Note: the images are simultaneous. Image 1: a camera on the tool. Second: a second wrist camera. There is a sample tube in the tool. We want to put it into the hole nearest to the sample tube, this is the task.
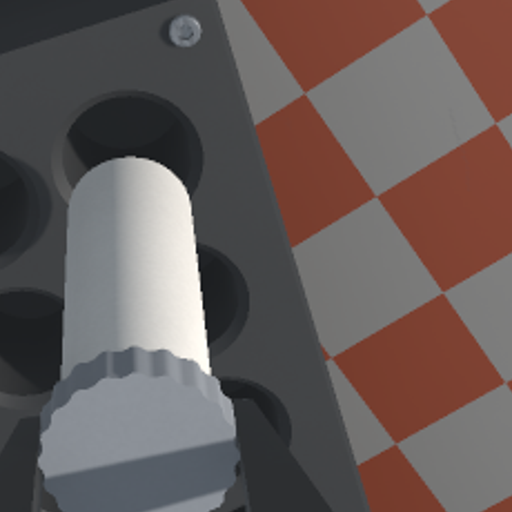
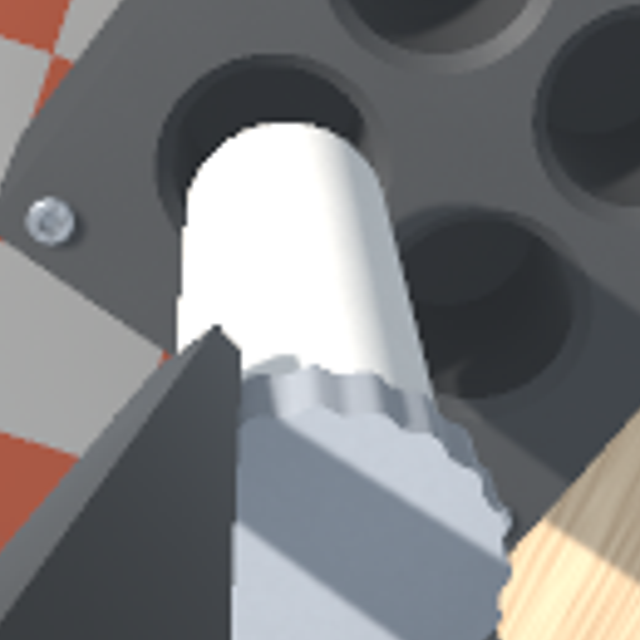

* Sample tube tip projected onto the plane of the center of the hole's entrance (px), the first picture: [127, 167]
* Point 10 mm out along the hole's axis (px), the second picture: [275, 197]
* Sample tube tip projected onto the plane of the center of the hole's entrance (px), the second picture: [281, 162]
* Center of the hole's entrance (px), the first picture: [127, 161]
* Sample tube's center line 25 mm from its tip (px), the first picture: [132, 283]
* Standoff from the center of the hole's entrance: 1.75 cm

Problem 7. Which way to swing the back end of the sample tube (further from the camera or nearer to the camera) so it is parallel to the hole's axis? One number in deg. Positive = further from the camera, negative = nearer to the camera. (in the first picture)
0
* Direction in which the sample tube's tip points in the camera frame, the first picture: [0.00, -0.49, 0.87]
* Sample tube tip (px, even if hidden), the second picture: [285, 214]
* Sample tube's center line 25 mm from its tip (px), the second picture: [294, 309]
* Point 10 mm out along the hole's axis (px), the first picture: [128, 185]
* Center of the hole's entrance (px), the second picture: [273, 168]
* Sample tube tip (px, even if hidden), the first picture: [129, 211]

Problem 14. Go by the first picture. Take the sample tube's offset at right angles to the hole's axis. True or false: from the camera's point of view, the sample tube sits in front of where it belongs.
False

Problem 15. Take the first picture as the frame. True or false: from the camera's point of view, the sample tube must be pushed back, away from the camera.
False
